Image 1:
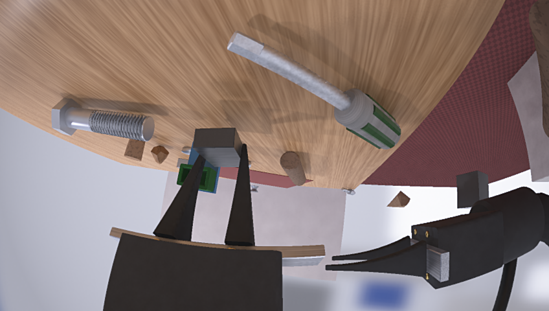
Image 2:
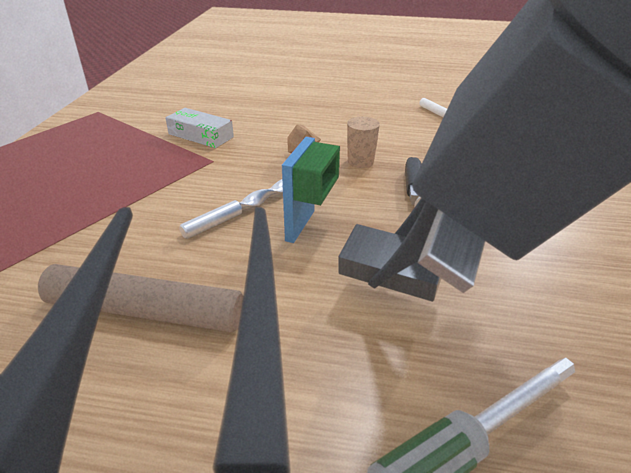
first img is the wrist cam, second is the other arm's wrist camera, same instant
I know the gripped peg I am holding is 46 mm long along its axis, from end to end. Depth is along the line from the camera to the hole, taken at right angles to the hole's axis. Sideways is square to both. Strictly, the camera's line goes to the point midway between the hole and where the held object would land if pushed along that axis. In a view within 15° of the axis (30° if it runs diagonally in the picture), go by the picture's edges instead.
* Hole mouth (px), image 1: (193, 176)
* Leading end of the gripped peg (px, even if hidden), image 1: (230, 159)
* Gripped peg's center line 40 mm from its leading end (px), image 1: (216, 141)
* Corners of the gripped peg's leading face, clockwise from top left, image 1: (216, 152), (245, 152), (244, 166), (215, 166)
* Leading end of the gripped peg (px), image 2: (346, 248)
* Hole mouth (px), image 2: (330, 175)
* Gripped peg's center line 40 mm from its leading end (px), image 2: (428, 270)
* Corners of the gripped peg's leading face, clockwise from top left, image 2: (355, 225), (354, 240), (338, 272), (338, 256)
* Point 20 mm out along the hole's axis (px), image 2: (366, 181)
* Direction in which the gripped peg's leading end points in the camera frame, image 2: [-0.92, -0.25, 0.31]
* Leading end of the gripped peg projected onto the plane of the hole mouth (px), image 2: (304, 238)
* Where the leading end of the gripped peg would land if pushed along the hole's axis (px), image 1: (237, 166)
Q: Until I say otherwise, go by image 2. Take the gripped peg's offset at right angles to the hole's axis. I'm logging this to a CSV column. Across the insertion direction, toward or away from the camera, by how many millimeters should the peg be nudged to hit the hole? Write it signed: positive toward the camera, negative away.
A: -25
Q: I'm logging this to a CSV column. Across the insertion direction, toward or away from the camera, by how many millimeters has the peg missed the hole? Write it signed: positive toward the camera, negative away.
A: 25
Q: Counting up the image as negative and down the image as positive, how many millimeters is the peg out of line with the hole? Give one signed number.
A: +35 mm
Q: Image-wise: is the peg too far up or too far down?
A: Too far down
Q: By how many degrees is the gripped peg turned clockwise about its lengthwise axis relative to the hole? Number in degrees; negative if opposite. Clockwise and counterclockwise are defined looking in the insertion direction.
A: -7
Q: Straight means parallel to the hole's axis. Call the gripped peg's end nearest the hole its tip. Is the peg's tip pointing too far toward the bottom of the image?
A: No
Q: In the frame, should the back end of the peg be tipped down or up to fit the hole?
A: up
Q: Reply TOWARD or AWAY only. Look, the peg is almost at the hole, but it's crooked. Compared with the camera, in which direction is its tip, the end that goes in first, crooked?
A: AWAY
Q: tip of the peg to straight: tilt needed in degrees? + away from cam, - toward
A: -3°
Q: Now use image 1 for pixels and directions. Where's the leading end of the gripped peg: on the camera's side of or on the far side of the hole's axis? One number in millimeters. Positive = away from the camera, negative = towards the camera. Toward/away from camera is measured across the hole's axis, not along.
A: -32
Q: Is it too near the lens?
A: Yes
